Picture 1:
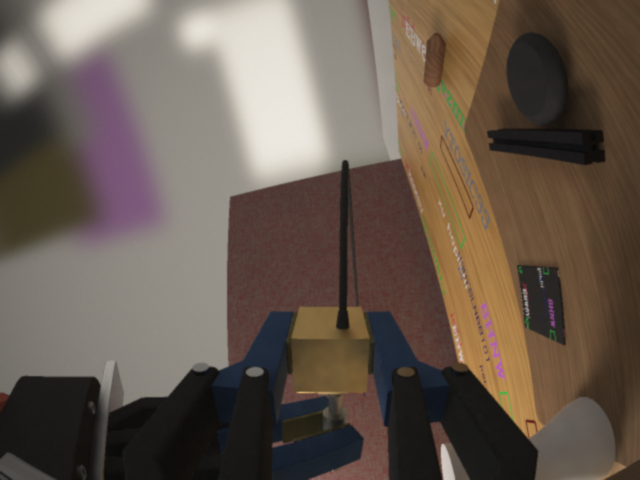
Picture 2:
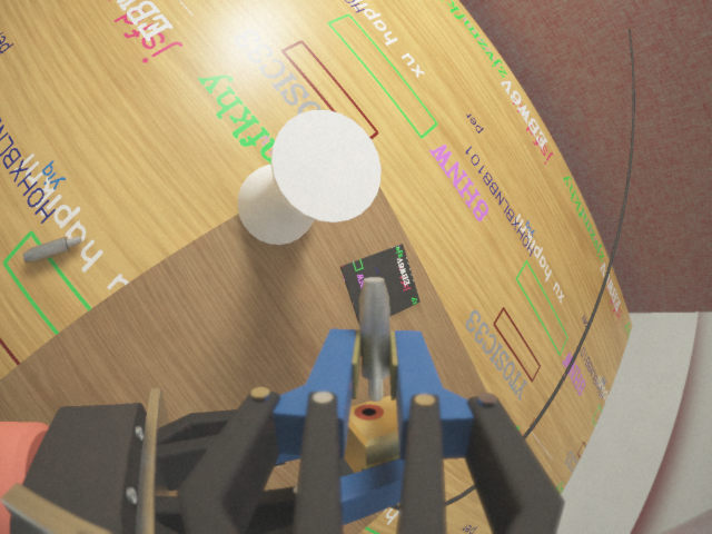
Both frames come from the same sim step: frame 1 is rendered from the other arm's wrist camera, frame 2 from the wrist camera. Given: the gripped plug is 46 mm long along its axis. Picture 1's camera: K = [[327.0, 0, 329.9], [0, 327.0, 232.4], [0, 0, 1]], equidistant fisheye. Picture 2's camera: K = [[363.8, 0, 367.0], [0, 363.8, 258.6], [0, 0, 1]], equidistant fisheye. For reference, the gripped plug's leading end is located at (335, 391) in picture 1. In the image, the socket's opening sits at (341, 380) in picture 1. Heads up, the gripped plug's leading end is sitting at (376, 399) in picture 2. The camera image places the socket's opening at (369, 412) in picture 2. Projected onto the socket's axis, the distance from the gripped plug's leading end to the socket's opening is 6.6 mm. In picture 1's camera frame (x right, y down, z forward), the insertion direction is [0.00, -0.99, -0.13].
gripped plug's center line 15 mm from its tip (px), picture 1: (335, 419)
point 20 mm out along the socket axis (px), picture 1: (341, 419)
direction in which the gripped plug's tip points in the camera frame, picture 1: [0.00, -0.99, -0.13]
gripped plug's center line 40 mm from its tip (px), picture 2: (374, 296)
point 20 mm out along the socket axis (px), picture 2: (367, 366)
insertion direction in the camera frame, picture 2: [0.02, 0.99, 0.17]
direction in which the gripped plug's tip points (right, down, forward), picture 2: [0.02, 0.99, 0.17]
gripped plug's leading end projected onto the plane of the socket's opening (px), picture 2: (376, 413)
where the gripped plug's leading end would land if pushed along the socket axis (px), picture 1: (335, 378)
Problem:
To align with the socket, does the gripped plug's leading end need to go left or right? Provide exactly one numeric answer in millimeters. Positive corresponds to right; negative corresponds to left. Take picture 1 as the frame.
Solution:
2.4
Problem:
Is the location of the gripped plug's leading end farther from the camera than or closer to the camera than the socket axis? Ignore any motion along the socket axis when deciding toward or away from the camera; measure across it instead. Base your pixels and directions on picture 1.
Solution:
farther
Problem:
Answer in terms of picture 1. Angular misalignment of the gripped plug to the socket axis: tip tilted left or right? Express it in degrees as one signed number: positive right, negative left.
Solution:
0.0
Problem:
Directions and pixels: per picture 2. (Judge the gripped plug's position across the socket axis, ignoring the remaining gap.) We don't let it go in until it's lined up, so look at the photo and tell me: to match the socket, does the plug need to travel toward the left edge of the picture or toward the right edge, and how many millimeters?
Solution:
Toward the left edge, 2.7 mm
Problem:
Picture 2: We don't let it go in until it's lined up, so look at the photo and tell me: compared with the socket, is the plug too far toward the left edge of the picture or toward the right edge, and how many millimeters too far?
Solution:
Toward the right edge, 2.7 mm
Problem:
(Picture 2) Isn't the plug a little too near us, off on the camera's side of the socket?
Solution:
Yes
